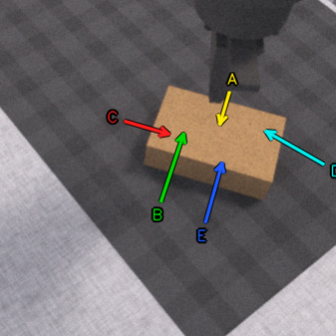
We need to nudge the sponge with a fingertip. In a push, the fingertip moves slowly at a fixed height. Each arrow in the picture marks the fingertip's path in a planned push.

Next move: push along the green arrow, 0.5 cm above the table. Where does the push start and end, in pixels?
From [161, 201] to [183, 134]

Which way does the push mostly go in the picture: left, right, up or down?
up

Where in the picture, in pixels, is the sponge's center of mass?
[214, 141]

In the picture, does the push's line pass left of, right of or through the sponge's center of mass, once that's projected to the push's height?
Left of it

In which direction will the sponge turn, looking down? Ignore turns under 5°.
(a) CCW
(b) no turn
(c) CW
c
